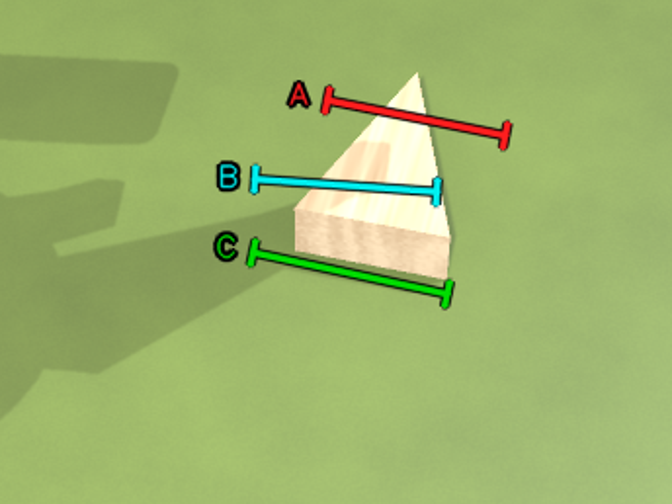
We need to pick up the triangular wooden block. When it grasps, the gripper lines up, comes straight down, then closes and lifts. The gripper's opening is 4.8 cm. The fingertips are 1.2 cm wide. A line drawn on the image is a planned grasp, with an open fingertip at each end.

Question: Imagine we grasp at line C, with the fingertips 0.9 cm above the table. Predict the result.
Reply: The fingers miss it, and close on air.
